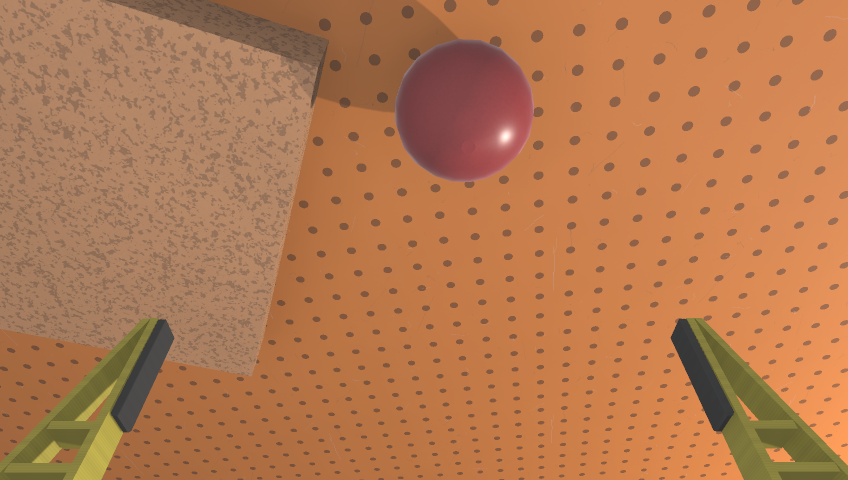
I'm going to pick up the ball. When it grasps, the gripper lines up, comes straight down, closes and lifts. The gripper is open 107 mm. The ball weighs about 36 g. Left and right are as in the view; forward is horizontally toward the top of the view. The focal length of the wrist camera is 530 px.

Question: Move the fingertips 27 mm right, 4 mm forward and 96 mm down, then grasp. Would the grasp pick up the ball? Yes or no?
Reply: Yes
